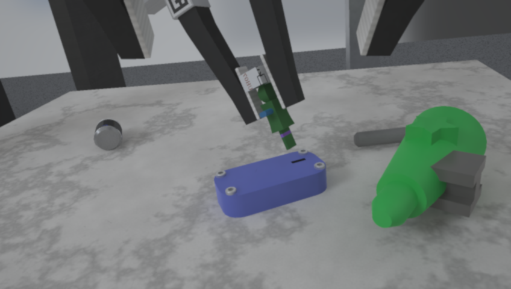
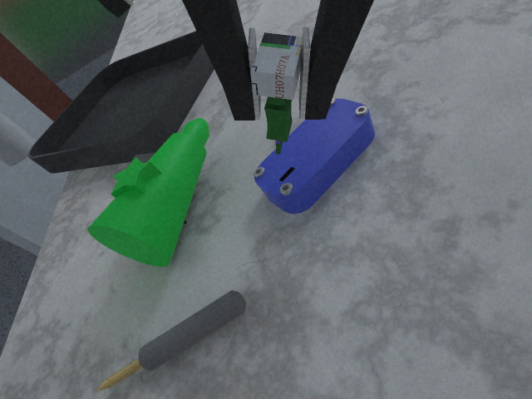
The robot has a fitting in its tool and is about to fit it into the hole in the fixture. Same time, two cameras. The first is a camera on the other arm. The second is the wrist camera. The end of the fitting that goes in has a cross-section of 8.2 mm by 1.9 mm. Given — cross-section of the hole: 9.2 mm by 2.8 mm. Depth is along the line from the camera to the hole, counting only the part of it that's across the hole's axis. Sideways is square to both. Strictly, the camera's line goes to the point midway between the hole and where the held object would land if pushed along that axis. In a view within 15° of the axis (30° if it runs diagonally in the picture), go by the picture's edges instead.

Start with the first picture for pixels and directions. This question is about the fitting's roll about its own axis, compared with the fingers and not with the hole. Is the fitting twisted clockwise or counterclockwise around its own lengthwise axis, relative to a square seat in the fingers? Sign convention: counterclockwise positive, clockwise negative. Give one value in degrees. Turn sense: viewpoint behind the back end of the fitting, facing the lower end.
-12
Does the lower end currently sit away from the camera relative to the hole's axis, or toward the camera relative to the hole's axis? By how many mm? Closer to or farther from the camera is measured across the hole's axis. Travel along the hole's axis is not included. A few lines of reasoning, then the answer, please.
The first picture: lower end at (291, 147), hole at (298, 160)
The second picture: lower end at (279, 147), hole at (287, 174)
Let g be the gap along the axis, d the offset away from the first picture's camera, and s the offset to the right in the first picture
s ≈ -3.3 mm
In the first picture it looks 8.0 mm out along the axis: 0.89 g + 0.46 d = 8.0
In the second picture it looks 12.1 mm out along the axis: 0.75 g - 0.66 d + 0.03 s = 12.1
Solving: g = 11.7 mm, d = -5.2 mm
Answer: 5.2 mm toward
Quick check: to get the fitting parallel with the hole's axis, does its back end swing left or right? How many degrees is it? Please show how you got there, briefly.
Lower end at (291, 147)
30 mm back along its center line: (271, 100)
If it were straight, that would be at (287, 98)
The difference has a component of 16.8 px left
At about 1.77 px/mm, that's 16.8 / 1.77 = 9.5 mm
Its back end leans asin(9.5 / 30) = 18° that way, so its lower end points right
Answer: 18 degrees right
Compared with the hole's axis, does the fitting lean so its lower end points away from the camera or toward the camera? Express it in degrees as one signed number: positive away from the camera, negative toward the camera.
-18
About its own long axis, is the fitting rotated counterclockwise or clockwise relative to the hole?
counterclockwise
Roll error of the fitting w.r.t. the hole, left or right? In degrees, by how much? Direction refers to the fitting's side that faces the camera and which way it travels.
35 degrees right
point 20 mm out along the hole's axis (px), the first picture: (296, 130)
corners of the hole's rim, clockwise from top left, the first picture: (290, 161), (304, 158), (306, 159), (292, 163)
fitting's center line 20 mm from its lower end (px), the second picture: (279, 116)
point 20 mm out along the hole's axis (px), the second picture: (268, 144)
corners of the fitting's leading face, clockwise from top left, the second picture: (279, 140), (283, 141), (280, 154), (276, 154)
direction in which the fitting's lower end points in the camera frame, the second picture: [0.01, 0.50, 0.86]
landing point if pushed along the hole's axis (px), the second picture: (289, 164)
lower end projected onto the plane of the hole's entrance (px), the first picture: (293, 165)
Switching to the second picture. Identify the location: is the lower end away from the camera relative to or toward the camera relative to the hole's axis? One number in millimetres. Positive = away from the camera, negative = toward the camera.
5.2
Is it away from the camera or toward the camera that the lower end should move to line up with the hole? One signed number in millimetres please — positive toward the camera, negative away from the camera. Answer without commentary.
5.2
